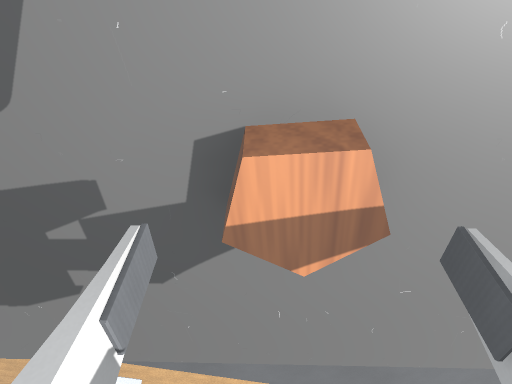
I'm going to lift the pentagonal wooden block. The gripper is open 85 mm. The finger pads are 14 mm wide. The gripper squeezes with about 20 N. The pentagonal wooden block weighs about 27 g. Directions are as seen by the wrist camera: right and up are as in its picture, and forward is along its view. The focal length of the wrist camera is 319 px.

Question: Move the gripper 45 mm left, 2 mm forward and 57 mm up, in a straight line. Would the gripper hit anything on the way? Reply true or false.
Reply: true

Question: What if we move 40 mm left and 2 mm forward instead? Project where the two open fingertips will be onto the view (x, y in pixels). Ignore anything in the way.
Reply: (22, 239) and (307, 242)

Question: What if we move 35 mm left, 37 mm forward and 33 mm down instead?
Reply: (95, 307) and (305, 310)

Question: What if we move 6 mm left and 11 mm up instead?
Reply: (132, 202) and (426, 204)
